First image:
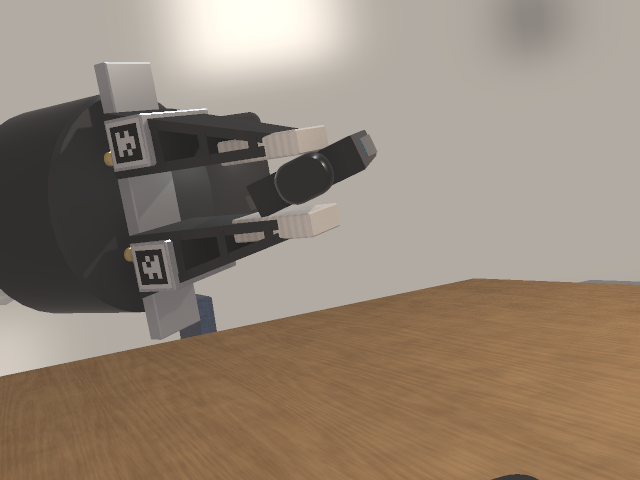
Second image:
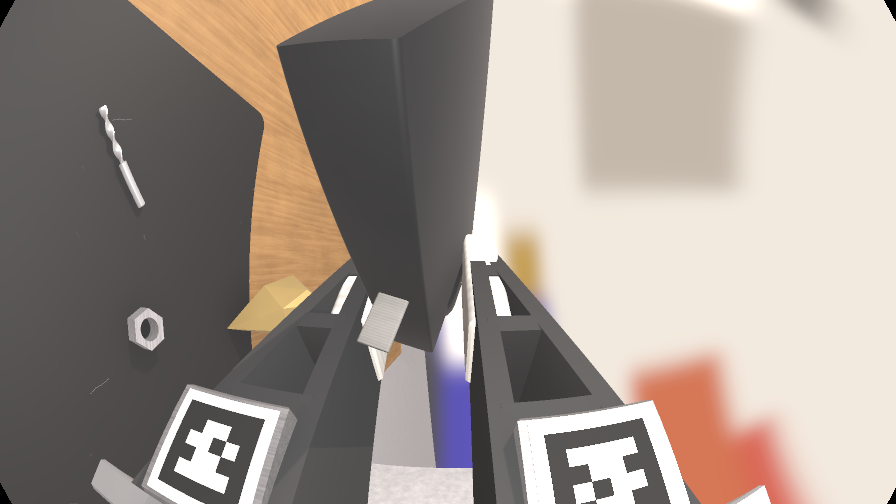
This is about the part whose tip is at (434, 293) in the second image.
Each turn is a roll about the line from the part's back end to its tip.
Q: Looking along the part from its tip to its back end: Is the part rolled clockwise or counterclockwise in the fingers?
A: Counterclockwise
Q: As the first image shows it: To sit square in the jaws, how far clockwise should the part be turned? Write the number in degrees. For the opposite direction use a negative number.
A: 17
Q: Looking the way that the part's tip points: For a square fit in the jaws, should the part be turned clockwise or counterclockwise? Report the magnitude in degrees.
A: Counterclockwise, 17 degrees
